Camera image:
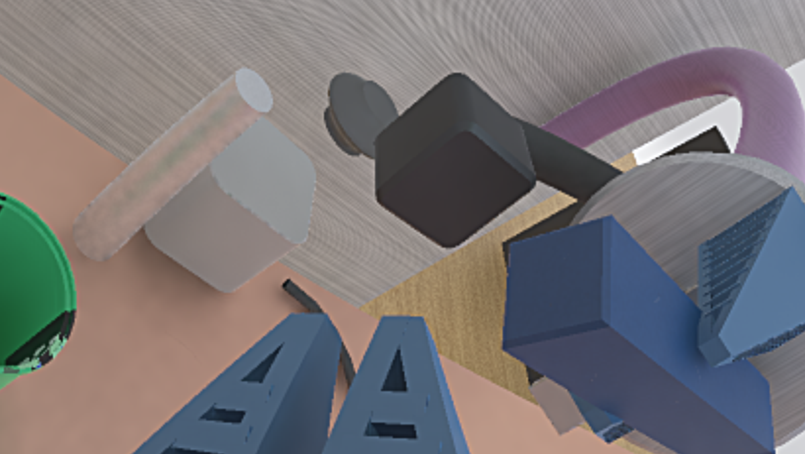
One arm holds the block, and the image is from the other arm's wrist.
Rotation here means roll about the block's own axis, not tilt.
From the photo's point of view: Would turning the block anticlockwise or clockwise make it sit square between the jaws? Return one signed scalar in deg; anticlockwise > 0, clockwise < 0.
18
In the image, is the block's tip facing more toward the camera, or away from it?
Toward
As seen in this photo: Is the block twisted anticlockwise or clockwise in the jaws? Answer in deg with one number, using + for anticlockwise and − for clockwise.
-18
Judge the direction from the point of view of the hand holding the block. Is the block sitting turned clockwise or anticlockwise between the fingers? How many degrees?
Anticlockwise, 18 degrees
